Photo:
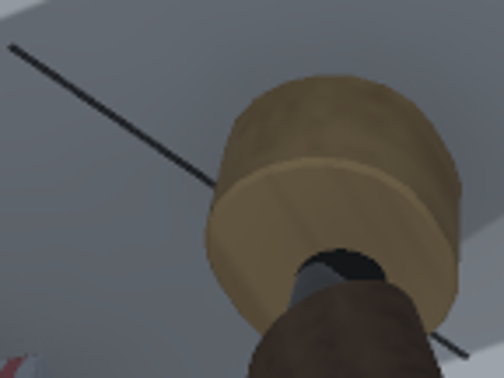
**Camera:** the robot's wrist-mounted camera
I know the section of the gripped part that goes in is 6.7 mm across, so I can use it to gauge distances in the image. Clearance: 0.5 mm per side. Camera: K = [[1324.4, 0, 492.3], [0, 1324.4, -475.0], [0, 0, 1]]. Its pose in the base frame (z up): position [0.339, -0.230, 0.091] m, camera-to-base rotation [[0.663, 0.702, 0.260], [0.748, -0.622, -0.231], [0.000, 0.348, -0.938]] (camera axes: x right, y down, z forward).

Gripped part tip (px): (311, 277)
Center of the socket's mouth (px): (341, 283)
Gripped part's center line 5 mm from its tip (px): (328, 329)
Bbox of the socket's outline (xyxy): [295, 249, 387, 317]
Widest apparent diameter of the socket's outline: 92 px
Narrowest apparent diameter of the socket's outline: 68 px
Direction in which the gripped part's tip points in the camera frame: [-0.37, -0.31, 0.87]
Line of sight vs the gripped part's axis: 50°
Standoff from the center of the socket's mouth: 3 mm
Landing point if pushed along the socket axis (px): (316, 247)

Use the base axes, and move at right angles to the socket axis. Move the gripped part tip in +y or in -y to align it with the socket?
-y

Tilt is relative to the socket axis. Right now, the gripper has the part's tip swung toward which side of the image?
Left

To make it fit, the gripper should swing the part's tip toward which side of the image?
Right

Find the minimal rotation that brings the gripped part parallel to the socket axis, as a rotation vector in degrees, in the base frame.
[17, -14, 0]

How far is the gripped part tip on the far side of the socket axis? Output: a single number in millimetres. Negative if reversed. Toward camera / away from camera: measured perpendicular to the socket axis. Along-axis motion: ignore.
-4

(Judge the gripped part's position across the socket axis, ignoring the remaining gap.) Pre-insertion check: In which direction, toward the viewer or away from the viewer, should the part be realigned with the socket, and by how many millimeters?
Away from the viewer, 4 mm

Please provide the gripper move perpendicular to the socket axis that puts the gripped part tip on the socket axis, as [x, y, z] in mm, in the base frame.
[4.2, -1.2, 0.0]

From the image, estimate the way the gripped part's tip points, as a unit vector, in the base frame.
[-0.24, -0.29, -0.93]

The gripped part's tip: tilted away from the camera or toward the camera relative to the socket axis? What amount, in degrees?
Away, 4°

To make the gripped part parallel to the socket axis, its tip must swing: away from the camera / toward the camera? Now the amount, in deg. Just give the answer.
Toward, 4°

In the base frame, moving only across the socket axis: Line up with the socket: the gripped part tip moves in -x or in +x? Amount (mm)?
+x, 4 mm
